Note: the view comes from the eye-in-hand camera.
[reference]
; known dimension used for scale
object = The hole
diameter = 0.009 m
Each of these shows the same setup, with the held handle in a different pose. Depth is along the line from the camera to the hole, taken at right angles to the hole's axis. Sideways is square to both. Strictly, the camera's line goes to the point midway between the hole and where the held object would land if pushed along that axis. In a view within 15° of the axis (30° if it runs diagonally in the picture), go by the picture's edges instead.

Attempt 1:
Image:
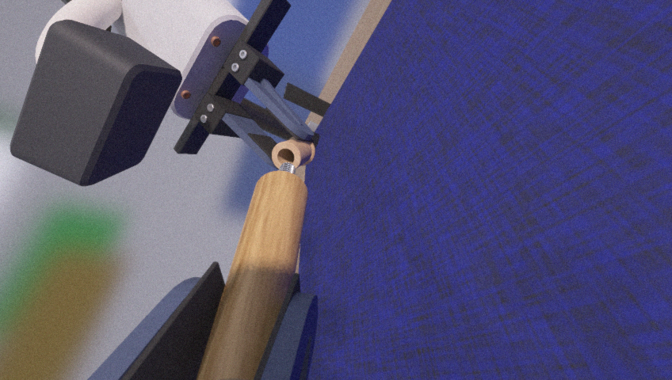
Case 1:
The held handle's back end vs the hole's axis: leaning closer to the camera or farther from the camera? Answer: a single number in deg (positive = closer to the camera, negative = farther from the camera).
4
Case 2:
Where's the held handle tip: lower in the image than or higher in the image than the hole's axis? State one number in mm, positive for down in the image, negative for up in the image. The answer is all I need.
6
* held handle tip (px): [287, 169]

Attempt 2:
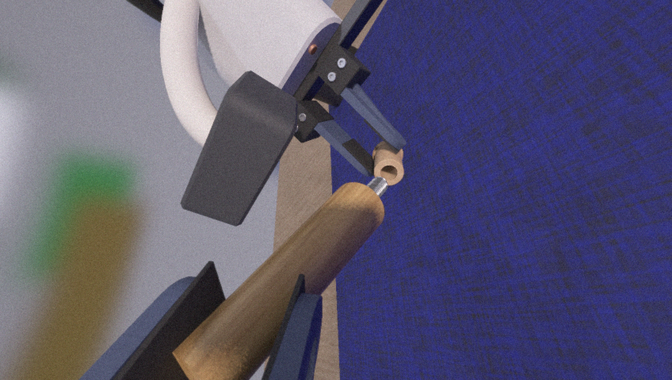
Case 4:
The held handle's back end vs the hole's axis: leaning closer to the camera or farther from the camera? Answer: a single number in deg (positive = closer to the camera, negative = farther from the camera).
4
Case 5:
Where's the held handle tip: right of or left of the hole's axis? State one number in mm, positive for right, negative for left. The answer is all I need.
-4
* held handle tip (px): [380, 183]

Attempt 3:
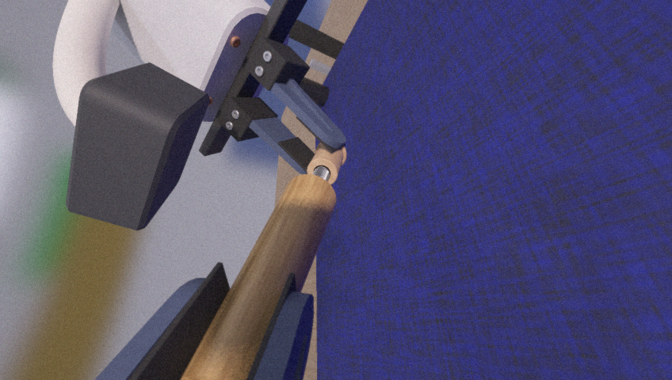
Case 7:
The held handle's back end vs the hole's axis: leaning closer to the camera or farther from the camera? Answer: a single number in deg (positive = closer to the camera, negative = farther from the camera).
0
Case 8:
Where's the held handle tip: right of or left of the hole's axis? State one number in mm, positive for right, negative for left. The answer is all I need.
0
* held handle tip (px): [321, 173]

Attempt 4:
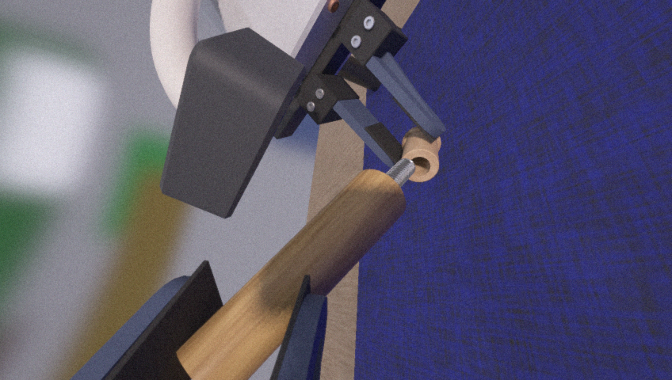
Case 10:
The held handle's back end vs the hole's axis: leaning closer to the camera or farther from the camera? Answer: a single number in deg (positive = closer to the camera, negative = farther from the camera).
-6
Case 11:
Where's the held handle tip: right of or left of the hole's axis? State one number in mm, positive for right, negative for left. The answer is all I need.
-5
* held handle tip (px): [407, 166]

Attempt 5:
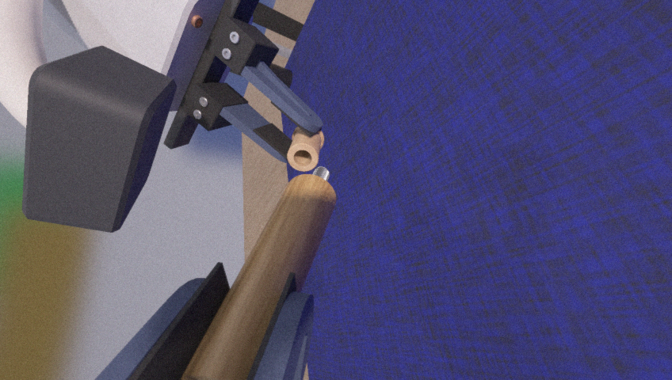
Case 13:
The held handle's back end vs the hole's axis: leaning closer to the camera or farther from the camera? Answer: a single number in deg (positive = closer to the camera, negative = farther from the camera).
1
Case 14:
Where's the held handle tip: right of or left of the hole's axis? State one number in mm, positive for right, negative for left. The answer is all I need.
11
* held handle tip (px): [321, 173]

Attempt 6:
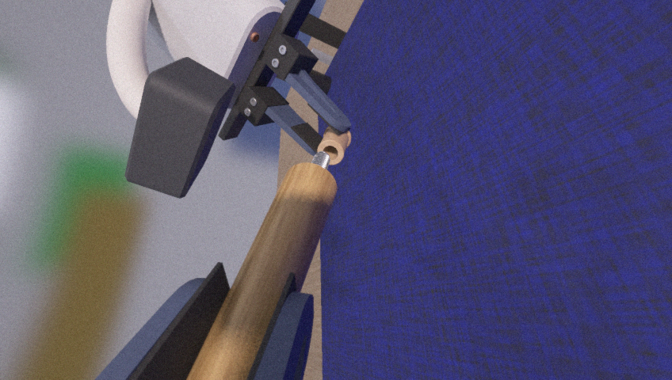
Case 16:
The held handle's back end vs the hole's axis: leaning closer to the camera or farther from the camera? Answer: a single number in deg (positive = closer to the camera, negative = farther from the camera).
-4
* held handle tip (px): [322, 158]

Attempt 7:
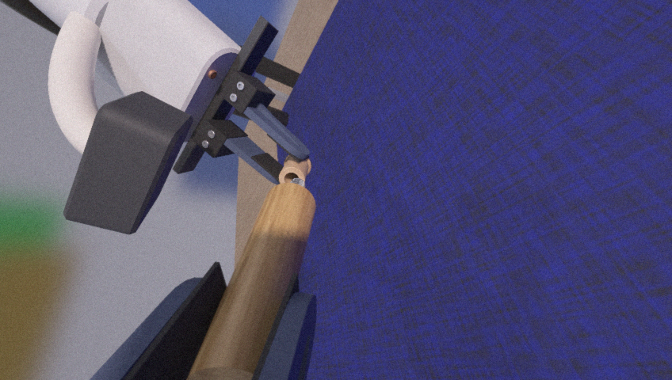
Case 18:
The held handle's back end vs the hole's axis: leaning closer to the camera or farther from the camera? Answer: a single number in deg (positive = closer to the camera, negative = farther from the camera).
0
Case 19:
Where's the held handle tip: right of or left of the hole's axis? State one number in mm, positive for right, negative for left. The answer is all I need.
4
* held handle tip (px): [297, 184]

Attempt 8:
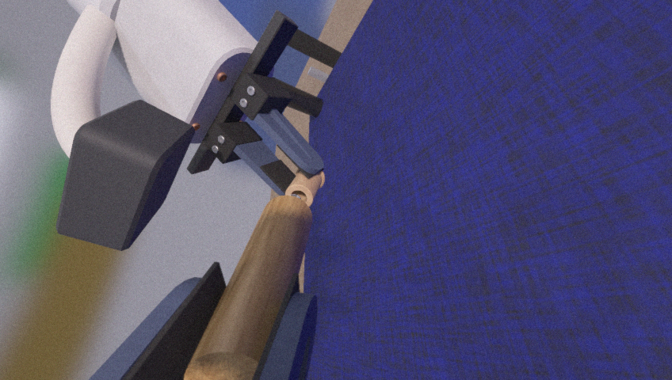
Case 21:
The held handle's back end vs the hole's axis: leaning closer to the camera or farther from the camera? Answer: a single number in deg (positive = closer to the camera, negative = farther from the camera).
15
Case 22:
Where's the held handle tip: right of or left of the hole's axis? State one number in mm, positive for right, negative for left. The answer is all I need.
-1
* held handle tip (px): [294, 200]
